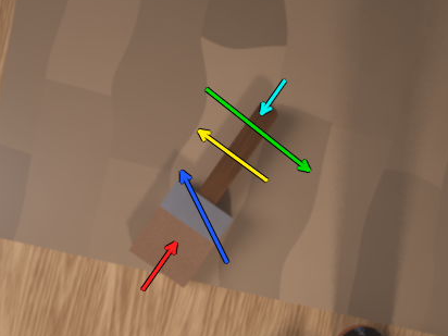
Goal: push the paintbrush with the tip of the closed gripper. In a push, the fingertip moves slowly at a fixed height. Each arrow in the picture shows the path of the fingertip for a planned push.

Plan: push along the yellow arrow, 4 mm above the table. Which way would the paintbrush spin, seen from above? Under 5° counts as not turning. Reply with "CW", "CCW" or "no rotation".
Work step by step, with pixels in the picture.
The push goes from [266, 180] to [199, 131].
In the picture, it goes mostly left.
The center of mass is at [201, 206].
The push's line passes above the center of mass.
Pushing left, above the center of mass, turns it counterclockwise.
Answer: CCW
